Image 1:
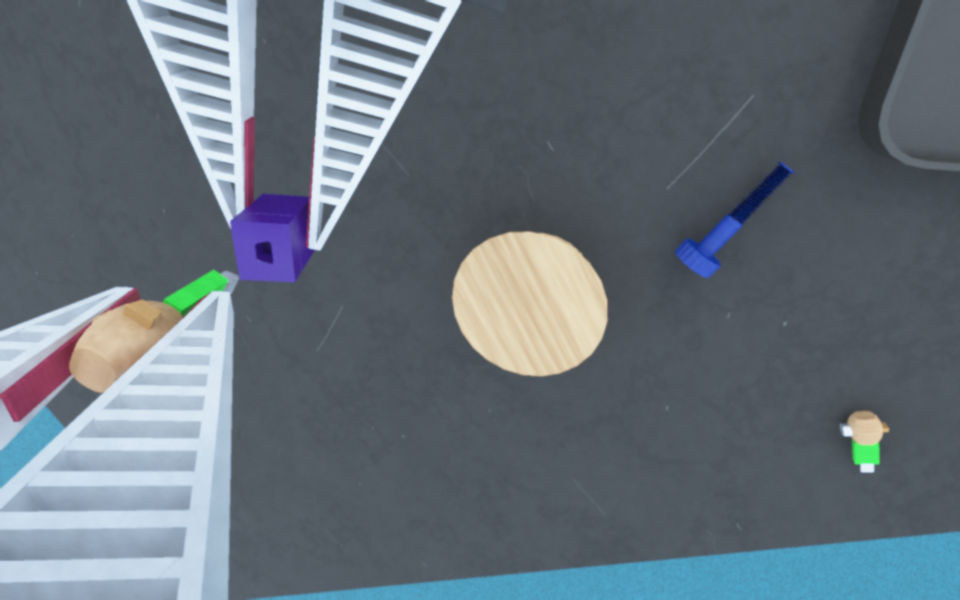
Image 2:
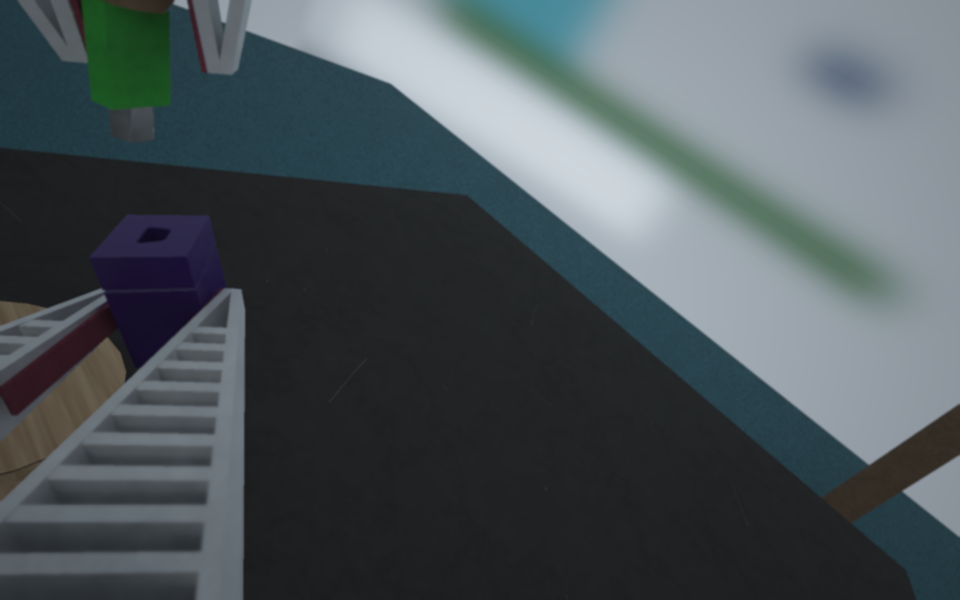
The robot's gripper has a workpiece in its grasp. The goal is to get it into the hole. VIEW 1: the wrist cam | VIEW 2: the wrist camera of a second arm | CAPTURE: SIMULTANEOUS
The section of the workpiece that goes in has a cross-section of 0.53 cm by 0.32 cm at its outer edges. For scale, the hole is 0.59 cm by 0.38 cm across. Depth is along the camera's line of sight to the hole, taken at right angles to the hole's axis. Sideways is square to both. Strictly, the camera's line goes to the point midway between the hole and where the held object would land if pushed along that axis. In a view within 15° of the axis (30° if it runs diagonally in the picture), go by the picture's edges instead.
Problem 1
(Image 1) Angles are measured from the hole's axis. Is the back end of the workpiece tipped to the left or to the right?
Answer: left
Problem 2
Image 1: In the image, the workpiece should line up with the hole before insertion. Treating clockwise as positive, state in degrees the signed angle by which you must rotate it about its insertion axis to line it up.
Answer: -31°
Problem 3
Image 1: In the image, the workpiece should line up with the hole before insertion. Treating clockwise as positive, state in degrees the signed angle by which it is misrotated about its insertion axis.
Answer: +31°
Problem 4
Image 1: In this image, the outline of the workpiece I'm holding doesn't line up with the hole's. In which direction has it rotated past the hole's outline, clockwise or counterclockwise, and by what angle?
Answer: Clockwise, 31°.
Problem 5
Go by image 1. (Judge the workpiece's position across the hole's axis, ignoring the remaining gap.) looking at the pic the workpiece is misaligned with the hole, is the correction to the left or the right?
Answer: to the right
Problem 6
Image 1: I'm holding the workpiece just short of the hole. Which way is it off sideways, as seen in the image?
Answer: Left.
